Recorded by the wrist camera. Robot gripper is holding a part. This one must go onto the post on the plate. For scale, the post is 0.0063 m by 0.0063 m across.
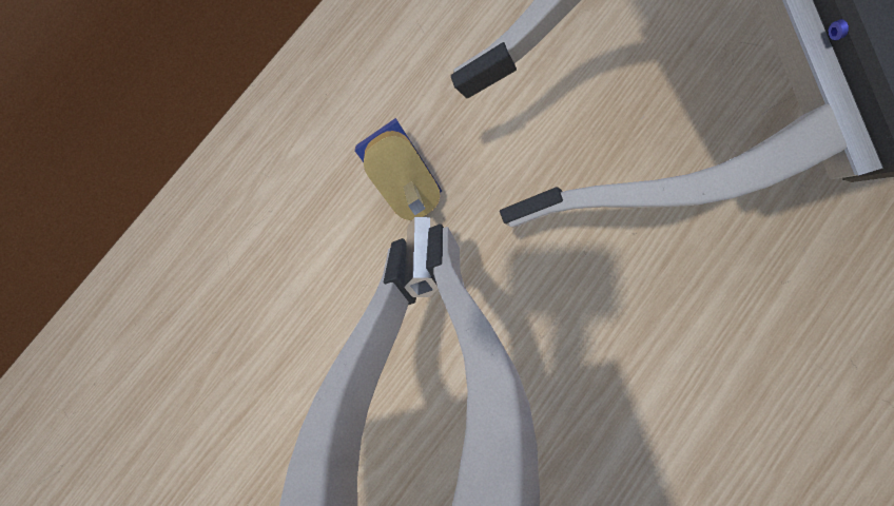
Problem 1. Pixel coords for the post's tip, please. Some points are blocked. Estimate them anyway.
(416, 207)
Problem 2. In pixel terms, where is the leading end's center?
(421, 226)
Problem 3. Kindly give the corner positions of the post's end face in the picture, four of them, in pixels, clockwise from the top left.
(407, 205), (418, 198), (425, 208), (415, 215)
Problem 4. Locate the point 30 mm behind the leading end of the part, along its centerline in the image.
(421, 276)
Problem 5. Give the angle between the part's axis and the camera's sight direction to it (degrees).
40 degrees
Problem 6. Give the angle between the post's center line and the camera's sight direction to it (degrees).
20 degrees
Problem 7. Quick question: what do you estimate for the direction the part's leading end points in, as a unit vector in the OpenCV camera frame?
[-0.05, -0.70, 0.71]
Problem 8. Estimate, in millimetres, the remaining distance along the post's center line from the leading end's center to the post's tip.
19.0 mm
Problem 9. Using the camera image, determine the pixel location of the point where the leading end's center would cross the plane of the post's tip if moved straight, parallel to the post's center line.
(417, 212)
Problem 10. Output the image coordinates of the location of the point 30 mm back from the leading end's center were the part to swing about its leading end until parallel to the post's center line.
(432, 257)
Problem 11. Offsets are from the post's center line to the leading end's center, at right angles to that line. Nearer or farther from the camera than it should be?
farther
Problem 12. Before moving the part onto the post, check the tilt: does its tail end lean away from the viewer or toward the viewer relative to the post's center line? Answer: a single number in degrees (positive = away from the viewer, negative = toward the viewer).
15
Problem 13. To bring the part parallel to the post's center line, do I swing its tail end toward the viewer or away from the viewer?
toward
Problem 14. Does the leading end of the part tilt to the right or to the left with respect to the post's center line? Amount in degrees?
right, 12 degrees
